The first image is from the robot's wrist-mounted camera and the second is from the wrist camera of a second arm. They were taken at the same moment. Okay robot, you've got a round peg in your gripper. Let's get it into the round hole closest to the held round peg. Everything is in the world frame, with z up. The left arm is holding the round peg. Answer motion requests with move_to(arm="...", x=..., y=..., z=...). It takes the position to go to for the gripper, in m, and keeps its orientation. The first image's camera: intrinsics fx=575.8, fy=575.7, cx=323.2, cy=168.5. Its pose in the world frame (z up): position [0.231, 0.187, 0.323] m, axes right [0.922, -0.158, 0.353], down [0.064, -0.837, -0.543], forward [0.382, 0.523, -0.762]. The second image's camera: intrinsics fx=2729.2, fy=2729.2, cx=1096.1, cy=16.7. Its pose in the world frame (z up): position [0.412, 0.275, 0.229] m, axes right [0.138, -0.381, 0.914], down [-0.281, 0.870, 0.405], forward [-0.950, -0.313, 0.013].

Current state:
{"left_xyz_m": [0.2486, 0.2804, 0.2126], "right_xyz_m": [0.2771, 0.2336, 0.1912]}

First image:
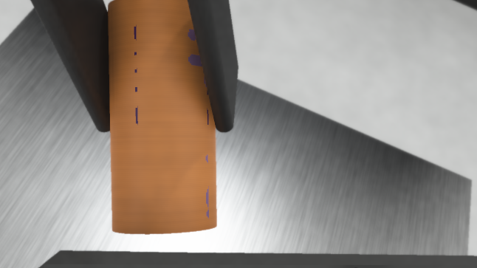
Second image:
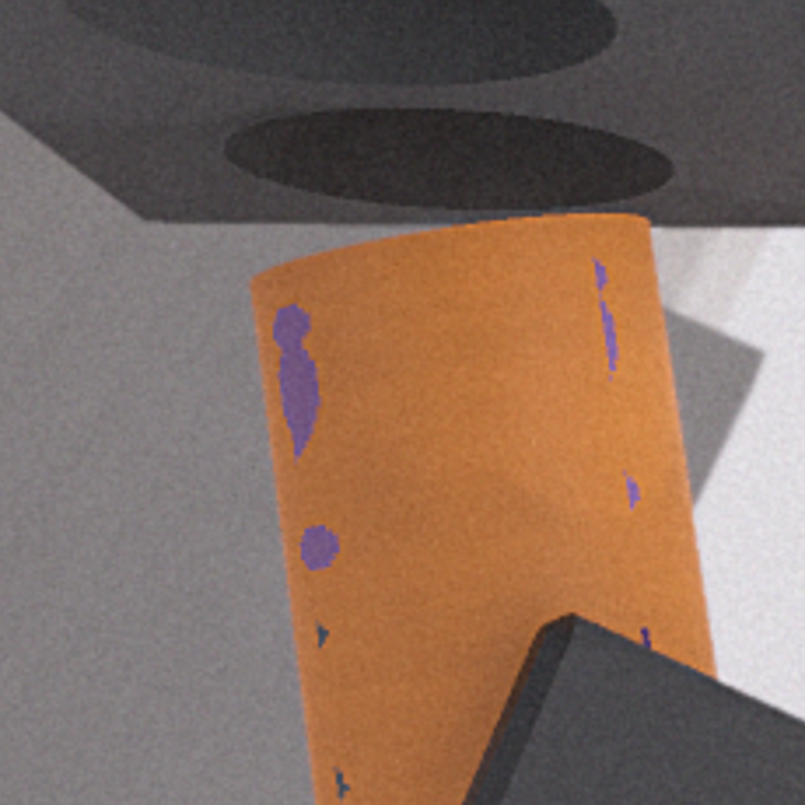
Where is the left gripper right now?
[0.2486, 0.2804, 0.2126]
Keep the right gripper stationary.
move_to(arm="right", x=0.2771, y=0.2336, z=0.1912)
